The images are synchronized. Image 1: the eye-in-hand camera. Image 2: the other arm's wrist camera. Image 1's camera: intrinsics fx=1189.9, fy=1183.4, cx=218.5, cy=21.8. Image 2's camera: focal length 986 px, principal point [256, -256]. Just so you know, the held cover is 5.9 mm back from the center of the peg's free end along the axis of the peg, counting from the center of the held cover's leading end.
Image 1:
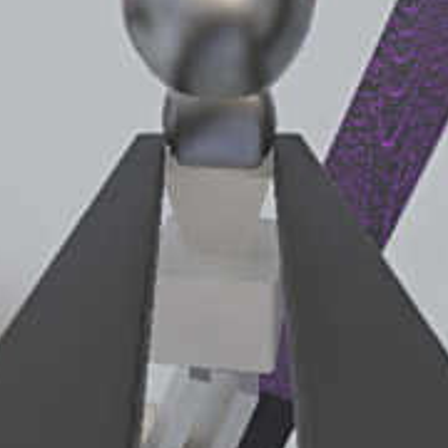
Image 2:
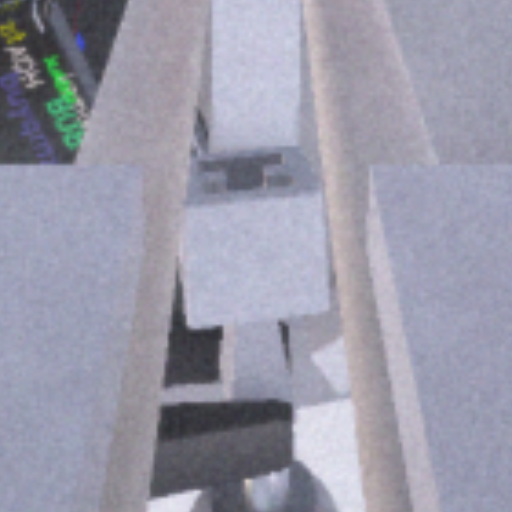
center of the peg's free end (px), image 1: [224, 363]
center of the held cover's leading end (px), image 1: [219, 332]
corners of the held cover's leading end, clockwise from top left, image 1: [169, 294], [285, 303], [274, 375], [147, 364]
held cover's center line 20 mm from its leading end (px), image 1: [219, 207]
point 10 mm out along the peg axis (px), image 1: [247, 309]
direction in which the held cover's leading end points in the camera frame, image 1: [0.00, 0.94, 0.34]
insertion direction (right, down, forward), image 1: [-0.33, 0.87, 0.37]
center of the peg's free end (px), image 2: [255, 119]
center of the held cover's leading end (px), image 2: [244, 172]
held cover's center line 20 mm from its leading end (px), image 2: [253, 334]
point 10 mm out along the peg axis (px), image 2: [255, 184]
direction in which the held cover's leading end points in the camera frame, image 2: [-0.06, -1.00, 0.06]
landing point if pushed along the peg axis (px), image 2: [244, 133]
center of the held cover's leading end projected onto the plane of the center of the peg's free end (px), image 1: [205, 364]
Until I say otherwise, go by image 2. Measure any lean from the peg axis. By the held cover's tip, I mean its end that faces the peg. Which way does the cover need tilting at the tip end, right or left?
Right
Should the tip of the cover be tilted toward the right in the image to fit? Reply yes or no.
yes
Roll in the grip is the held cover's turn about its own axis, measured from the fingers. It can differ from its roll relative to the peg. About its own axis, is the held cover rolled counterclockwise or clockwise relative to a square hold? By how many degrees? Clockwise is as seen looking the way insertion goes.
8° clockwise
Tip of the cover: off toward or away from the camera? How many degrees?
Away, 19°
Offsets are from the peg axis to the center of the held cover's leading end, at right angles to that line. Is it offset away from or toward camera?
Toward
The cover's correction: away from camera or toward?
Away from the camera.
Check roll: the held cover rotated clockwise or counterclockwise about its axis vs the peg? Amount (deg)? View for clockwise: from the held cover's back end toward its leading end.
8° clockwise
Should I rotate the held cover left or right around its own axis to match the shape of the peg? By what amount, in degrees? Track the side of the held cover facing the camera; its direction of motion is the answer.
8° left
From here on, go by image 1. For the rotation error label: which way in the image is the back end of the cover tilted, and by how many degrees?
Left, 19°
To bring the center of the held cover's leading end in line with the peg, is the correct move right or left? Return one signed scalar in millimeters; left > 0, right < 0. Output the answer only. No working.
-2
